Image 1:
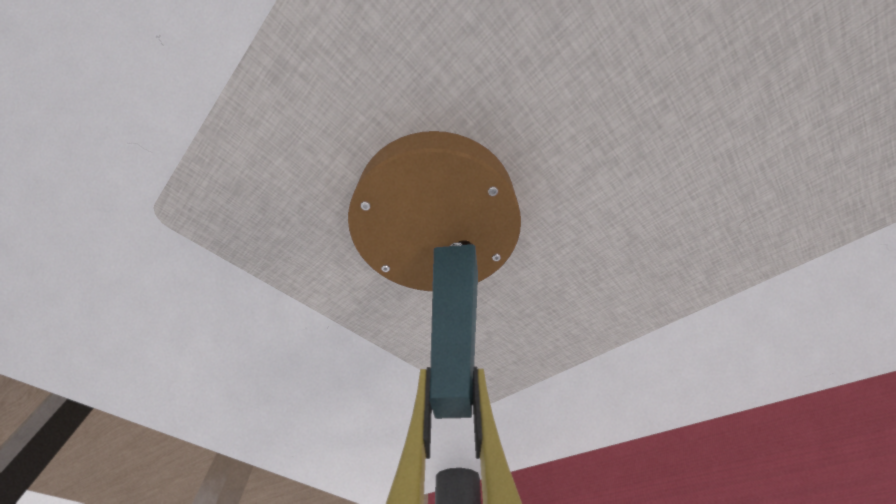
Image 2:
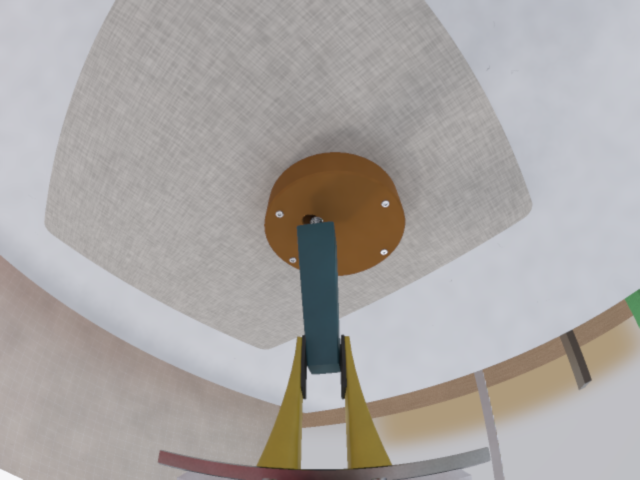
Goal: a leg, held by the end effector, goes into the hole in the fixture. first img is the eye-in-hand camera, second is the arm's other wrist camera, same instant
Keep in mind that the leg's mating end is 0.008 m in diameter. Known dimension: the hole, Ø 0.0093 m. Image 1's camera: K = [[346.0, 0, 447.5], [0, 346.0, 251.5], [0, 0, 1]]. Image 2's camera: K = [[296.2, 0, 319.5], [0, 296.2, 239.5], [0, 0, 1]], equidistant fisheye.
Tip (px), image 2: (316, 221)
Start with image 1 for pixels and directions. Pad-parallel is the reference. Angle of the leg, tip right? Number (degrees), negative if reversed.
2
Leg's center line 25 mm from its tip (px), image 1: (455, 278)
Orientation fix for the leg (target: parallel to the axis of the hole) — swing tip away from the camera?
No
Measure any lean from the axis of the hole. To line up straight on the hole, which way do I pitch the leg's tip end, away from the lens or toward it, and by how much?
Toward the lens, 2°
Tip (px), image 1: (456, 248)
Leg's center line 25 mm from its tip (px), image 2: (318, 252)
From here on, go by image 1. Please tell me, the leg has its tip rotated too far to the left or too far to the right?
Too far to the right.
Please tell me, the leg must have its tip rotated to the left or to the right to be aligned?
To the left.
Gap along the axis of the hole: 0.4 mm
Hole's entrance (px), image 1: (464, 247)
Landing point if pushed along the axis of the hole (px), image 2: (316, 221)
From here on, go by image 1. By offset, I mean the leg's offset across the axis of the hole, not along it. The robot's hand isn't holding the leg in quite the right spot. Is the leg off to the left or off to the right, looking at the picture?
It's off to the left.
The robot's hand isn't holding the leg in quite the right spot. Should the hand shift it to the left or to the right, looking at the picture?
It should shift it to the right.
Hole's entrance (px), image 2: (310, 220)
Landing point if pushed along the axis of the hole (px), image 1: (456, 247)
